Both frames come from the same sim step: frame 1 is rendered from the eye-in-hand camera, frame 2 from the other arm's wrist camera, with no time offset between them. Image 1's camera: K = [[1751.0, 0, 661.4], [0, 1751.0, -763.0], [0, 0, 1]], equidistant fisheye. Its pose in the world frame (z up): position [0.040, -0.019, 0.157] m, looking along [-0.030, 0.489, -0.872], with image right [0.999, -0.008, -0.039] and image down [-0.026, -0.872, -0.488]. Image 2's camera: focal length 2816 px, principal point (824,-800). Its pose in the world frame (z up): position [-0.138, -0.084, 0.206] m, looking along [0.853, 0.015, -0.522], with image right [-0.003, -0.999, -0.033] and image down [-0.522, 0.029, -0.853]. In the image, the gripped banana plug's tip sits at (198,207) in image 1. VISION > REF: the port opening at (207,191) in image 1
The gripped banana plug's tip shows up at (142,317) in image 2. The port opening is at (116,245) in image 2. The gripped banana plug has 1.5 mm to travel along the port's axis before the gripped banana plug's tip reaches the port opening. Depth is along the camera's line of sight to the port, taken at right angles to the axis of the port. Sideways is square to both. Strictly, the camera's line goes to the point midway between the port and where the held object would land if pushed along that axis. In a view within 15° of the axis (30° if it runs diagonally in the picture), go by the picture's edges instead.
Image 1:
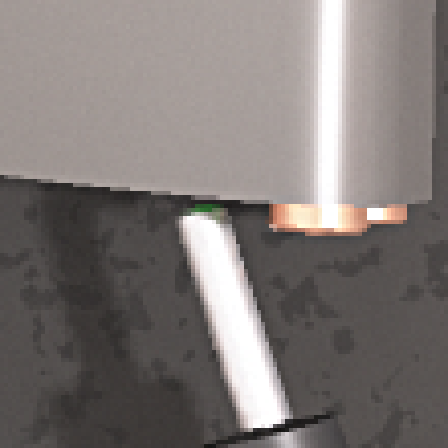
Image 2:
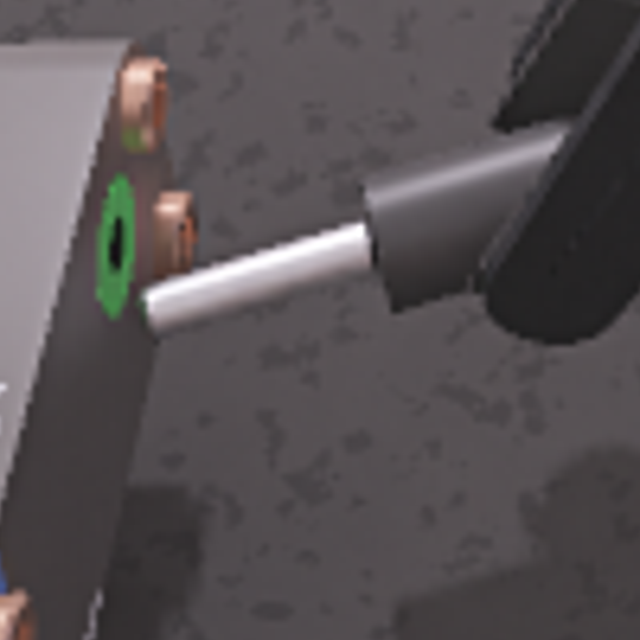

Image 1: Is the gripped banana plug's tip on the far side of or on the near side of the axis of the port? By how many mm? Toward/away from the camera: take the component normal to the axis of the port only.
far side, 5.9 mm
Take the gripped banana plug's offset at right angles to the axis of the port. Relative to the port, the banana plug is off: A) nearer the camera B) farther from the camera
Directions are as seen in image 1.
B
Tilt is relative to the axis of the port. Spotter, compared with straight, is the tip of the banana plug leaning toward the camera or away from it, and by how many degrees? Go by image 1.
Away from the camera, 6.4°
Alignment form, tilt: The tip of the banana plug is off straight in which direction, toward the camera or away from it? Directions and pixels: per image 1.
The tip is off straight by 6.4° away from the camera.
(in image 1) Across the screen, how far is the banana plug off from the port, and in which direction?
0.6 mm to the left
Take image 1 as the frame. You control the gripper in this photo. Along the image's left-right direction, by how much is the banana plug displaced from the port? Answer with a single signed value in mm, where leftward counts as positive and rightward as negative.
+0.6 mm
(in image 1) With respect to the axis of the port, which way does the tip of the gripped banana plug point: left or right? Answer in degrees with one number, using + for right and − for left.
-17.5
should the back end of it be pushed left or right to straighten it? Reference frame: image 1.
left
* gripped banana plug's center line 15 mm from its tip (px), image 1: (256,393)
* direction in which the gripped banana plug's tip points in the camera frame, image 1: [-0.33, -0.81, 0.49]
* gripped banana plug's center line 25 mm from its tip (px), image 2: (464,219)
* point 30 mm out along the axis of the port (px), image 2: (512,235)
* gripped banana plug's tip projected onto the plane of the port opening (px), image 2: (122,317)
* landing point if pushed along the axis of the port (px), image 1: (199,187)
